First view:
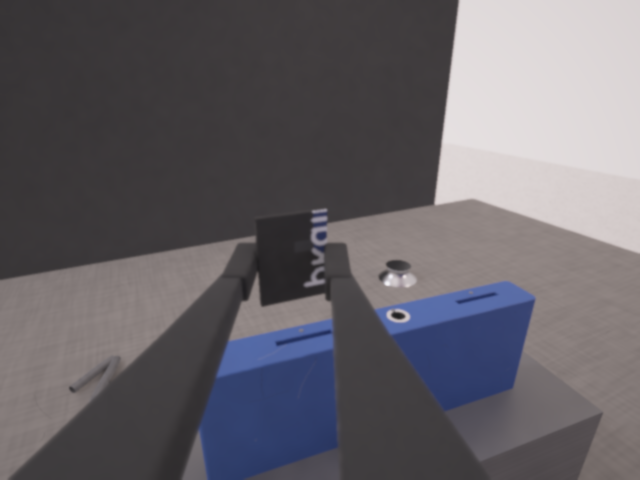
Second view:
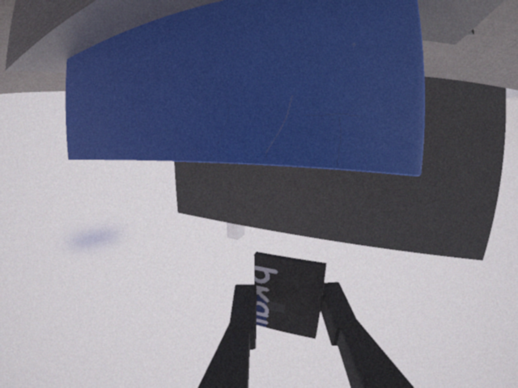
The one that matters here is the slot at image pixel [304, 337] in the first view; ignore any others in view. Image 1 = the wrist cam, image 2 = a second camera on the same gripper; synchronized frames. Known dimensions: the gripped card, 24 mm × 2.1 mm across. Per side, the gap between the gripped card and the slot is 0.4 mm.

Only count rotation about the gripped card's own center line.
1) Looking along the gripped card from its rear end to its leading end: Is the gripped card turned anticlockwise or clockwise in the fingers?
anticlockwise
